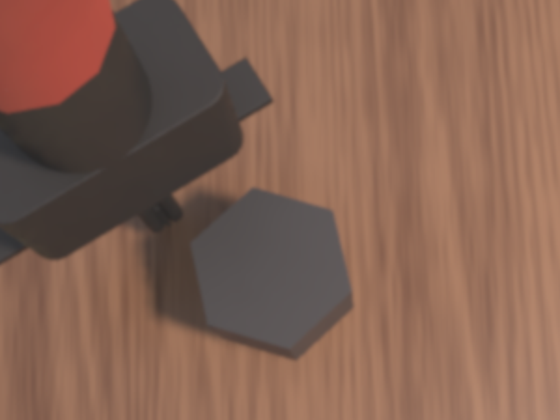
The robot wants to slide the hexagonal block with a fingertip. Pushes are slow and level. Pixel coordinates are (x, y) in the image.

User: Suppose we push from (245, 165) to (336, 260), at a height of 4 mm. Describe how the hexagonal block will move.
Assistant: It slides, and turns clockwise by about 40° (seen from above).
